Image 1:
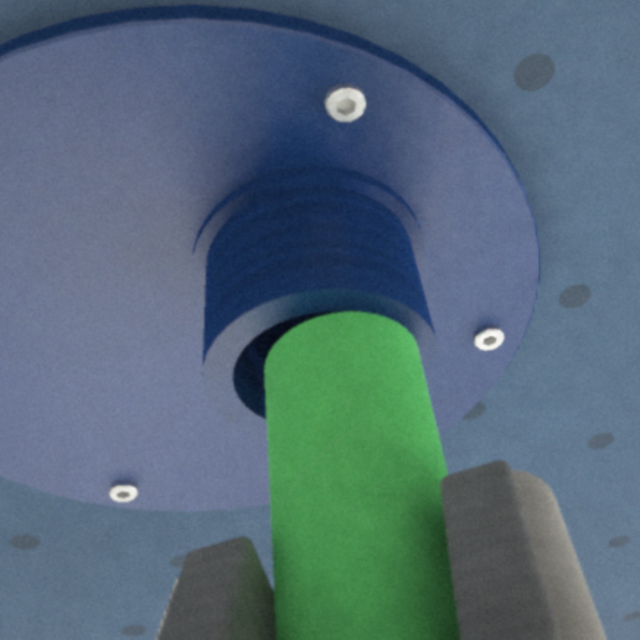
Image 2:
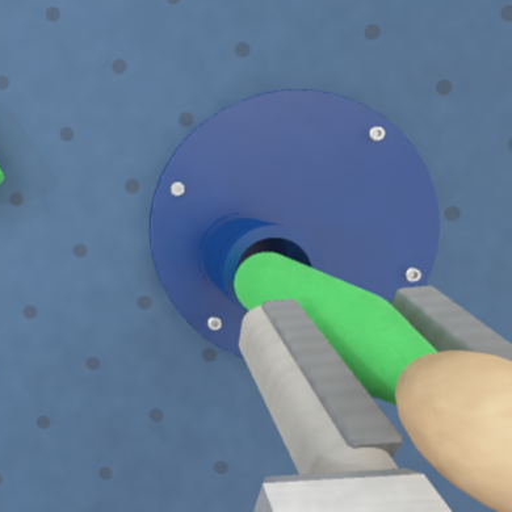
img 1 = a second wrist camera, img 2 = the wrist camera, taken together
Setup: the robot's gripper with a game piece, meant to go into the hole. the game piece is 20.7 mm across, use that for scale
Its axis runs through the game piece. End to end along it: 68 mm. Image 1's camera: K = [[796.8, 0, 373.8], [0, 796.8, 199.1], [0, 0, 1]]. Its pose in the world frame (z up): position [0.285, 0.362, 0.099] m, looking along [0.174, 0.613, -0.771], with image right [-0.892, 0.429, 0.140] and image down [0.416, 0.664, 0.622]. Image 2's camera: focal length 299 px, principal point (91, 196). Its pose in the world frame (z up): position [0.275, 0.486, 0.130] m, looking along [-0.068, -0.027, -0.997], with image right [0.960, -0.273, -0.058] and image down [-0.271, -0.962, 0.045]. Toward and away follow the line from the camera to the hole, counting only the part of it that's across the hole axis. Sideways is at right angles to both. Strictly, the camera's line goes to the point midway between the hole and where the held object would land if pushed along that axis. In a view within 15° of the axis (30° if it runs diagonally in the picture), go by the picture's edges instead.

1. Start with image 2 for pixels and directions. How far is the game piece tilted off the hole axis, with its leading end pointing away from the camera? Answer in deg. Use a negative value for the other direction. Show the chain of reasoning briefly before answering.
If it were straight, the game piece would be seen about 31° from end-on
It's seen about 31° from end-on
Its back end leans 31 - 31 = 0°
=> 0

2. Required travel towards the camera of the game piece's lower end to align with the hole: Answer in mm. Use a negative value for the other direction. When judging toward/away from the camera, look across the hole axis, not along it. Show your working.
Image 2: leading end at (266, 283), hole at (274, 273)
Image 1: leading end at (342, 363), hole at (323, 373)
Let g be the gap along the axis, d the offset away from image 2's camera, and s the offset downward in image 2
s ≈ 4.0 mm
In image 2 it looks -0.6 mm out along the axis: 0.52 g + 0.85 d - 0.03 s = -0.6
In image 1 it looks -1.1 mm out along the axis: 0.78 g - 0.24 d - 0.58 s = -1.1
Solving: g = 1.2 mm, d = -1.3 mm
=> -1.3
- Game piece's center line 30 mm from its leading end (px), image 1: (373, 585)
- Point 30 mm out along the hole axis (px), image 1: (348, 591)
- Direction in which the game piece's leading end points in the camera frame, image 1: [-0.14, -0.62, 0.77]
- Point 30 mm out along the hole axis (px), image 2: (345, 312)
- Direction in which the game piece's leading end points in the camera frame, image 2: [0.06, -0.04, 1.00]
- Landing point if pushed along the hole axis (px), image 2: (264, 281)
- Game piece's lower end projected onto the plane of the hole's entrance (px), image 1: (341, 356)

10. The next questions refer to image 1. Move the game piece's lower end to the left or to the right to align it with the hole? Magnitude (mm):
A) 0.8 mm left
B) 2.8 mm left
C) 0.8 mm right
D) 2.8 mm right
B

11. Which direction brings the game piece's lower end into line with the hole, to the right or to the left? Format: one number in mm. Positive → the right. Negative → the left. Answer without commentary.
-2.8

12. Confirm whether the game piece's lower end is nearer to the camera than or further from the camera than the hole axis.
Nearer
